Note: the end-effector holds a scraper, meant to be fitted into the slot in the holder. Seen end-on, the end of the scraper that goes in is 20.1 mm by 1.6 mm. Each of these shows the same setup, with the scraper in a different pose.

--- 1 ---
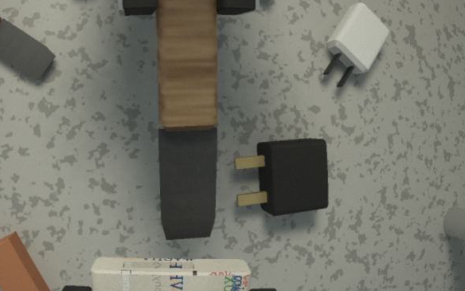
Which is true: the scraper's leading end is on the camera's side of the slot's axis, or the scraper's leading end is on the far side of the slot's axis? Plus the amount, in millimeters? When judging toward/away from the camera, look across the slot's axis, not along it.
far side, 18.7 mm

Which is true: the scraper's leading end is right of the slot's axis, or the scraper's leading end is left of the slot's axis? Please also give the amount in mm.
right, 10.3 mm

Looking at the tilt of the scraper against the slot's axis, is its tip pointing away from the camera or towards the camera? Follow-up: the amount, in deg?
away, 9°
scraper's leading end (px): [188, 238]

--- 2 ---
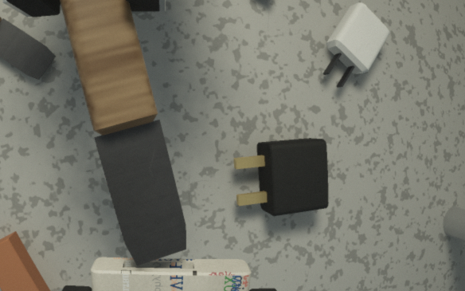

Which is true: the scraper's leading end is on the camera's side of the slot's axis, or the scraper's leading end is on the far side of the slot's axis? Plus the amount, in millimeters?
camera's side, 4.6 mm

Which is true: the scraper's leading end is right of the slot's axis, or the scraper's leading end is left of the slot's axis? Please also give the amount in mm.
right, 1.0 mm

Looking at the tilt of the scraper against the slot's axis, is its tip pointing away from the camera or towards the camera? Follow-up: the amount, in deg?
0°
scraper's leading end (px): [161, 257]

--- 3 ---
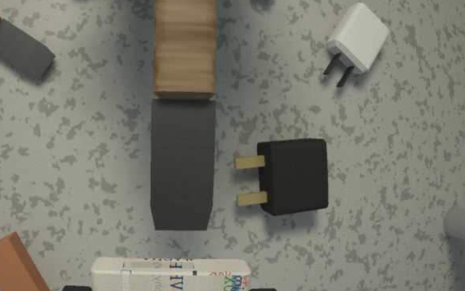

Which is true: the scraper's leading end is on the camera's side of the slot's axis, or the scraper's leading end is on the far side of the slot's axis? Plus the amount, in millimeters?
far side, 0.5 mm

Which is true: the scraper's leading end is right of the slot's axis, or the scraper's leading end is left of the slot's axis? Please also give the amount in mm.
right, 7.1 mm

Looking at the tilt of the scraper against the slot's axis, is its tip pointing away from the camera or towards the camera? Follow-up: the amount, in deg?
towards, 3°
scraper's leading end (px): [180, 230]

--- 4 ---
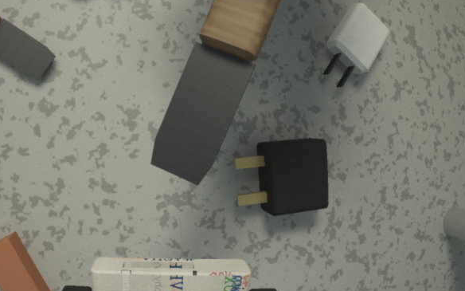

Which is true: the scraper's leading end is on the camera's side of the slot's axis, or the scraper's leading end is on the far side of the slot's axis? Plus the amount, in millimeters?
far side, 2.0 mm

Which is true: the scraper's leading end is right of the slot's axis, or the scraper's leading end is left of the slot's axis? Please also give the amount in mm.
right, 4.5 mm
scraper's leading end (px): [174, 174]

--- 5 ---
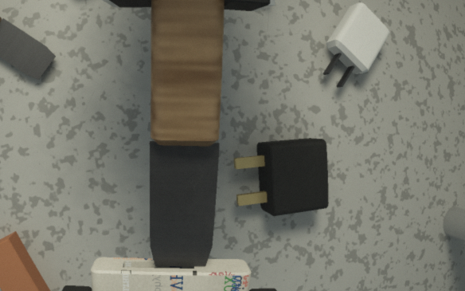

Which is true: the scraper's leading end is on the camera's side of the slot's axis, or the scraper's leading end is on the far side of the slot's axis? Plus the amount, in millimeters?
camera's side, 0.9 mm

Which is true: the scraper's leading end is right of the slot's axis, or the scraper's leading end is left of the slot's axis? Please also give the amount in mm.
right, 7.3 mm

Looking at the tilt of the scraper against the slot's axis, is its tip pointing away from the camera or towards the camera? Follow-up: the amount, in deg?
away, 10°
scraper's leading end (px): [180, 265]
